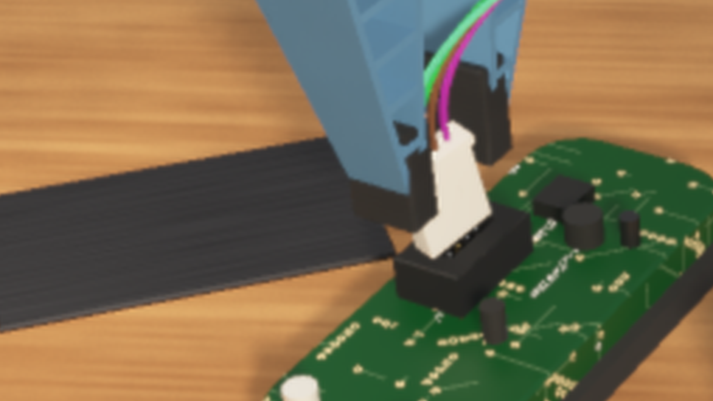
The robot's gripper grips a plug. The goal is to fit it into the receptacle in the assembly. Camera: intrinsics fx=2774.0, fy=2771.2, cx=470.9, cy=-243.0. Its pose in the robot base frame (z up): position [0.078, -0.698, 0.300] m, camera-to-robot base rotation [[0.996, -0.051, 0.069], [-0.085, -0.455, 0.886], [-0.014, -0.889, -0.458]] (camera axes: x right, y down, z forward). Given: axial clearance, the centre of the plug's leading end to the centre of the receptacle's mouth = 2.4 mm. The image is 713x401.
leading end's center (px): [453, 229]
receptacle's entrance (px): [461, 234]
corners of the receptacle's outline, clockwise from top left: [426, 251], [471, 210], [496, 217], [451, 258]
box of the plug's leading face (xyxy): [415, 200, 492, 259]
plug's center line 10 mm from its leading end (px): [441, 192]
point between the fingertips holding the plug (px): [434, 181]
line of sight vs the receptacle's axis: 56.3°
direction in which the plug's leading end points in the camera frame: [0.22, 0.79, 0.57]
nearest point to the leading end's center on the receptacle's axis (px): [460, 223]
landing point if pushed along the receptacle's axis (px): [454, 240]
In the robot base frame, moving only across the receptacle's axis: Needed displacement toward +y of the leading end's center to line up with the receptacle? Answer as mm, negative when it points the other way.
1.7
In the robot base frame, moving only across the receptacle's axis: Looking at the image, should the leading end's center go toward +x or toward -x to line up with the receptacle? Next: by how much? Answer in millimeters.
+x, 1.4 mm
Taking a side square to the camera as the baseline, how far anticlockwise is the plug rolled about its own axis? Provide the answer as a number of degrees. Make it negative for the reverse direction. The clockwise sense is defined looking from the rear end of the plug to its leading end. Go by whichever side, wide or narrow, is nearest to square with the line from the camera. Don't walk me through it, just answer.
27.9
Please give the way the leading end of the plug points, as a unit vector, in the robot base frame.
[0.22, 0.12, -0.97]
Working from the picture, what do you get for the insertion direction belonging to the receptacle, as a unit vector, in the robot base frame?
[0.07, -0.06, -1.00]
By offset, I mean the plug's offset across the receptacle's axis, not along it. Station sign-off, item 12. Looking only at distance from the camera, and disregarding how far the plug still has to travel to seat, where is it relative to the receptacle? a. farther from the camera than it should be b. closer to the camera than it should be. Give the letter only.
b
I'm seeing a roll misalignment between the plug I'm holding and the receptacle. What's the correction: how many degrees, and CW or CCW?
16.7° CCW
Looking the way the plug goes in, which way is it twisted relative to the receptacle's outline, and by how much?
Clockwise, 16.7°
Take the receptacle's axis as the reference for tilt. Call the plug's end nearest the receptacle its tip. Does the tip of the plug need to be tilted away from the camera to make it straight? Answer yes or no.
no
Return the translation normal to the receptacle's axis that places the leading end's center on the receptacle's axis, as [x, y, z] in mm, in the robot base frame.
[1.4, 1.7, 0.0]
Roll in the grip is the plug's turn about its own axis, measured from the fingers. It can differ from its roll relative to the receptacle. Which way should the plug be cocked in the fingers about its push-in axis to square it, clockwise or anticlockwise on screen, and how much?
anticlockwise, 16.7°
